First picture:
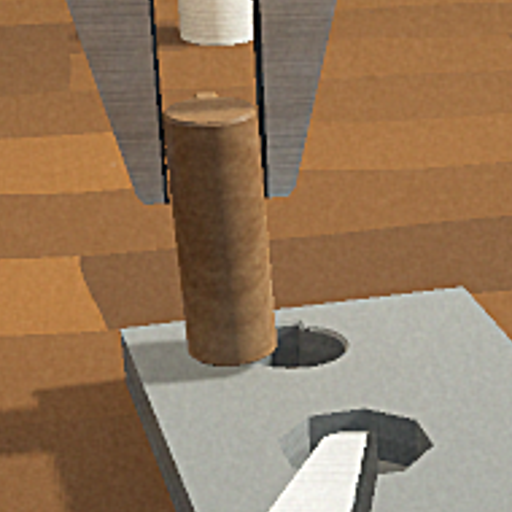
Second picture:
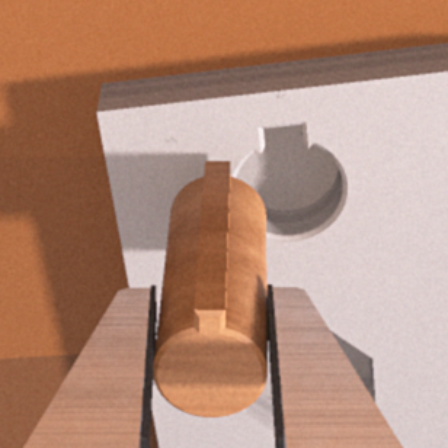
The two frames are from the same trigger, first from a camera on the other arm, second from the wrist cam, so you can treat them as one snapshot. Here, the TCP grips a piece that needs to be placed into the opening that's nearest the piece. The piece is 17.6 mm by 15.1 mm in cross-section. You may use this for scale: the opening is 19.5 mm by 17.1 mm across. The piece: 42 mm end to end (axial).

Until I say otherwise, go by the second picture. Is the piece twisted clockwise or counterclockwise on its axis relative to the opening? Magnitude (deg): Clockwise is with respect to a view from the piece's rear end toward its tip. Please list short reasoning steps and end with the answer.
Across its tip, its midline runs from [174, 214] to [261, 215]
Matched to the opening, that would run from [175, 219] to [261, 211]
So it's rolled about 7° clockwise
Answer: clockwise, 7 degrees
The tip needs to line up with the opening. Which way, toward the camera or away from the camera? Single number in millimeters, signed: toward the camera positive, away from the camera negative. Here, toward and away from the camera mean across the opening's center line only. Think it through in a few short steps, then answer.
The second picture: tip at [218, 215], opening at [288, 191]
The first picture: tip at [232, 349], opening at [295, 346]
Let g be the gap along the axis, d the offset away from the second picture's camera, and s the offset to the right in the second picture
s ≈ -11.3 mm
In the second picture it looks 2.6 mm out along the axis: 0.48 g + 0.88 d + 0.05 s = 2.6
In the first picture it looks -0.1 mm out along the axis: 0.91 g - 0.4 d + 0.06 s = -0.1
Solving: g = 1.8 mm, d = 2.6 mm
Answer: 2.6
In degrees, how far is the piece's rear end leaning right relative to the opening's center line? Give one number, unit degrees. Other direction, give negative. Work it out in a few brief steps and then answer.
Tip at [218, 215]
30 mm back along its center line: [212, 322]
If it were straight, that would be at [218, 321]
The difference has a component of 5.8 px left
At about 7.2 px/mm, that's 5.8 / 7.2 = 0.8 mm
Its rear end leans asin(0.8 / 30) = 2° that way, so its tip points right
Answer: -2
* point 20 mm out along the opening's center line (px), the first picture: [290, 238]
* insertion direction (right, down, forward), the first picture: [-0.02, 0.88, 0.47]
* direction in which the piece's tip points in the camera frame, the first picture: [0.00, 0.88, 0.47]
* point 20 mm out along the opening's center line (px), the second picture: [295, 257]
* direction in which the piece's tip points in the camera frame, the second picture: [0.06, -0.56, 0.83]
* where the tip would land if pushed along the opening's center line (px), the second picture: [218, 209]
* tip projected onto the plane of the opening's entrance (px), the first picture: [233, 359]
